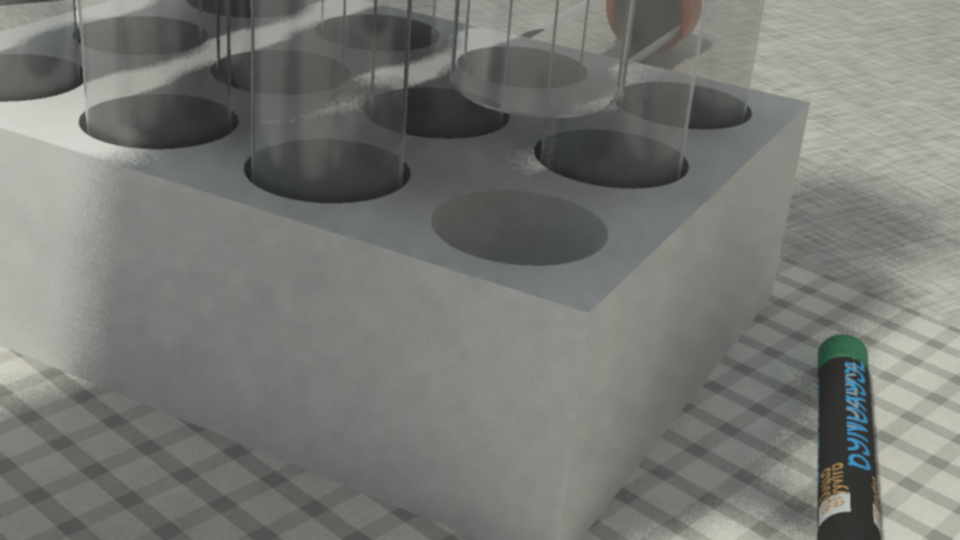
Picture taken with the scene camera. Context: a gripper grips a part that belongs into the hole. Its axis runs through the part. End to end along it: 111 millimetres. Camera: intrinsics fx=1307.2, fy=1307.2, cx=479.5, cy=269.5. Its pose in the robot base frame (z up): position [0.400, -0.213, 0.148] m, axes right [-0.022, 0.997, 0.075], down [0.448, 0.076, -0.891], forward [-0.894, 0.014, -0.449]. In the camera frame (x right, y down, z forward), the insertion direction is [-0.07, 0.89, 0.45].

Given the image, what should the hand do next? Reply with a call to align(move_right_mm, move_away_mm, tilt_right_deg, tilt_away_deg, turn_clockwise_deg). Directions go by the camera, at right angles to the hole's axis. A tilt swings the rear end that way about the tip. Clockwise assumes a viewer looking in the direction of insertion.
align(-0.3, 1.0, 0, 0, 0)
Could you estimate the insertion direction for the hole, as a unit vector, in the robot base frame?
[0.00, 0.00, -1.00]
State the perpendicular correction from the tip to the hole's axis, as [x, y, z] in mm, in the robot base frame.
[-1.0, -0.2, 0.0]
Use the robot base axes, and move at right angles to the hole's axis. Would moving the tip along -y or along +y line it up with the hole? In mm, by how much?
0 mm
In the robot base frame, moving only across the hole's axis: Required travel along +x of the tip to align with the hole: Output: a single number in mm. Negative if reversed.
-1
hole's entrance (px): (519, 225)
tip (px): (534, 90)
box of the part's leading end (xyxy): [458, 66, 610, 117]
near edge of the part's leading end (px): (532, 116)
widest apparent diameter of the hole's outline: 177 px
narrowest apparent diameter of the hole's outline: 74 px
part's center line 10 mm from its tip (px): (540, 32)
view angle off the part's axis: 71°
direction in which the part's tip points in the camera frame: [-0.08, 0.89, 0.45]
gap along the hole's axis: 25 mm
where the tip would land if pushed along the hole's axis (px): (521, 228)
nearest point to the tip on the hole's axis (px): (532, 88)
